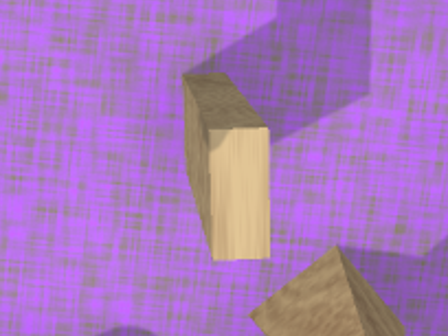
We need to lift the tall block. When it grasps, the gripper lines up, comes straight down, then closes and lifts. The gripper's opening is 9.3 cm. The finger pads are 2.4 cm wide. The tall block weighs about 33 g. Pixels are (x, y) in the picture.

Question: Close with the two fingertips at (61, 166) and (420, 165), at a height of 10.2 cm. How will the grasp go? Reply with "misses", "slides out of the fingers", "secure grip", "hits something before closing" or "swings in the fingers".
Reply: misses
